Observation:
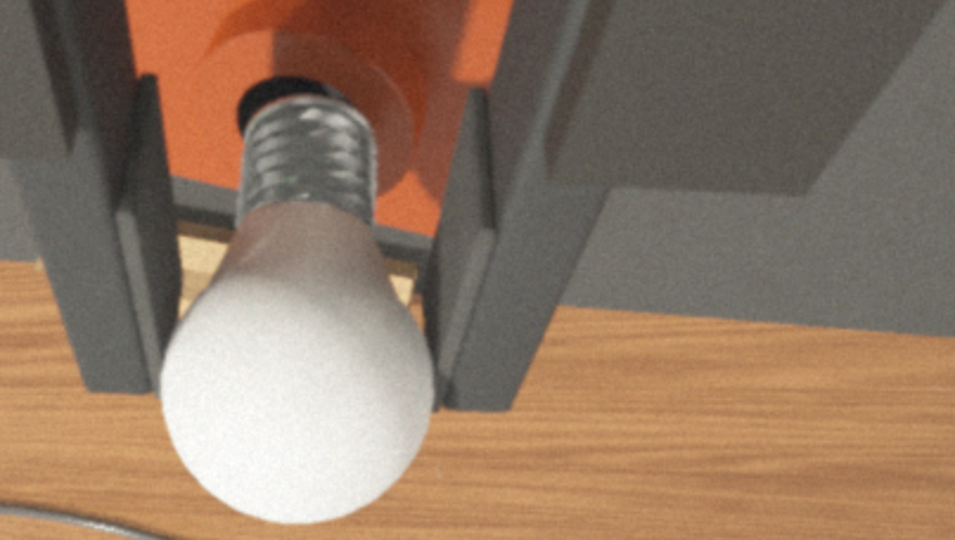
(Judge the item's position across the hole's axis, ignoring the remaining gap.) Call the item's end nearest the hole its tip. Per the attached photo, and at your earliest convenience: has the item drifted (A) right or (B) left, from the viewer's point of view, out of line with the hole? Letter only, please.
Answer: A
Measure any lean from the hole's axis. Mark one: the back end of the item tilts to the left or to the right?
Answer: right
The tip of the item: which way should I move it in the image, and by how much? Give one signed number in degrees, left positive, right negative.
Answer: -12°
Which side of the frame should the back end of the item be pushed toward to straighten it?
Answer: Left
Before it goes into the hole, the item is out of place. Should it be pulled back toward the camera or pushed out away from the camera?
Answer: Pushed out
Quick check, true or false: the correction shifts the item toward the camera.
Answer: False
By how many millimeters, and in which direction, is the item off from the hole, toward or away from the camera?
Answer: 3 mm toward the camera
